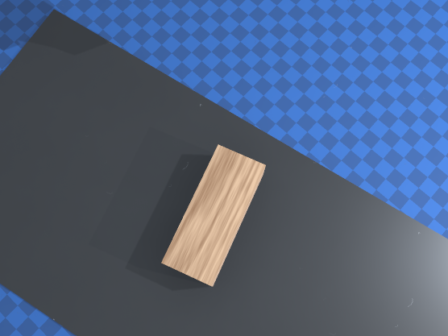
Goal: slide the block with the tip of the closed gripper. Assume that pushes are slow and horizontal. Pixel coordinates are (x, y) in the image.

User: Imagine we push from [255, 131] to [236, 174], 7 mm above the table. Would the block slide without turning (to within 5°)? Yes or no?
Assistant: Yes
